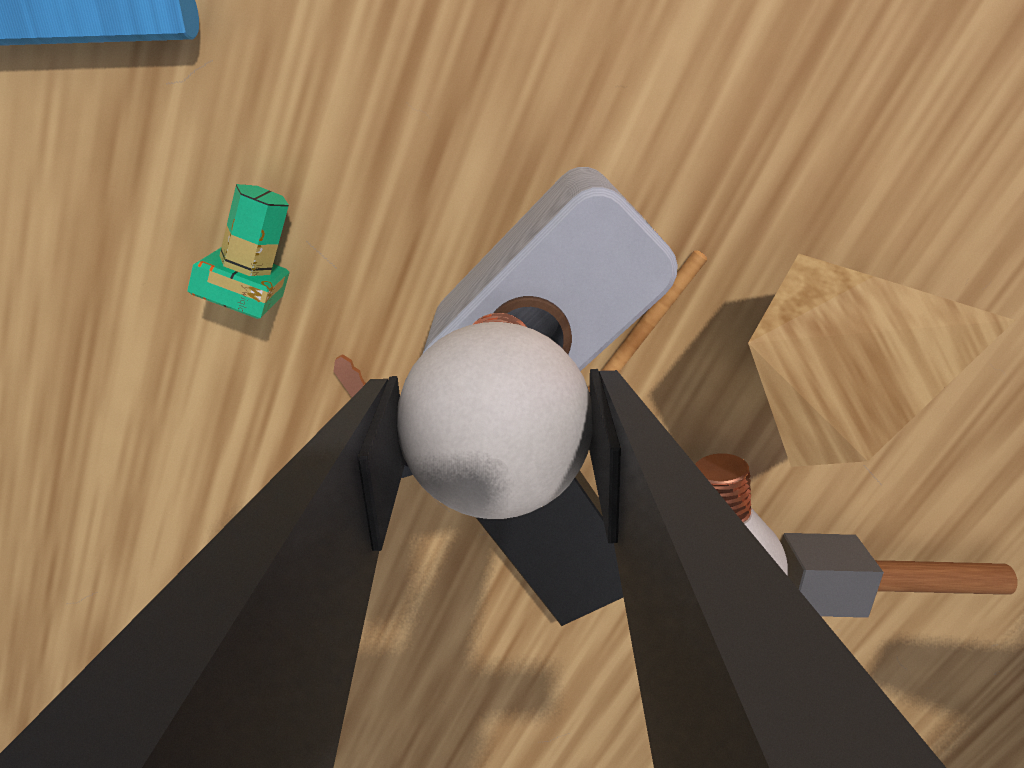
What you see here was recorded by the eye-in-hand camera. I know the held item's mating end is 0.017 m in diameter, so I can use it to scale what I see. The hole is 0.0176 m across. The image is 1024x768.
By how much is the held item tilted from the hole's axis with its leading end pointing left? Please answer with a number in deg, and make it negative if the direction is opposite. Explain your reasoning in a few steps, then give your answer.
Leading end at [498, 344]
50 mm back along its center line: [493, 450]
If it were straight, that would be at [493, 450]
The difference has a component of 0.0 px left
At about 5.77 px/mm, that's 0.0 / 5.77 = 0.0 mm
Its back end leans asin(0.0 / 50) = 0° that way
Final answer: 0
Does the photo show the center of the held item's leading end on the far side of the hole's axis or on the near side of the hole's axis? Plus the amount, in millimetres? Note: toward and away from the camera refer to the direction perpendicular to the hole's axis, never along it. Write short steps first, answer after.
Leading end at [498, 344], hole at [528, 340]
Gap along the axis ≈ 4.8 mm
Pushed straight in, it lands at [499, 337]
Its miss has a component of 3.6 px to the near side
Scale that way ≈ 3.79 px/mm
Offset = 3.6 / 3.79 = 0.9 mm
Final answer: 0.9 mm to the near side
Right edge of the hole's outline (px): [563, 340]
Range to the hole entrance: 16.8 cm
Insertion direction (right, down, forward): [0.00, -0.42, 0.91]
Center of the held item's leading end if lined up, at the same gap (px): [528, 347]
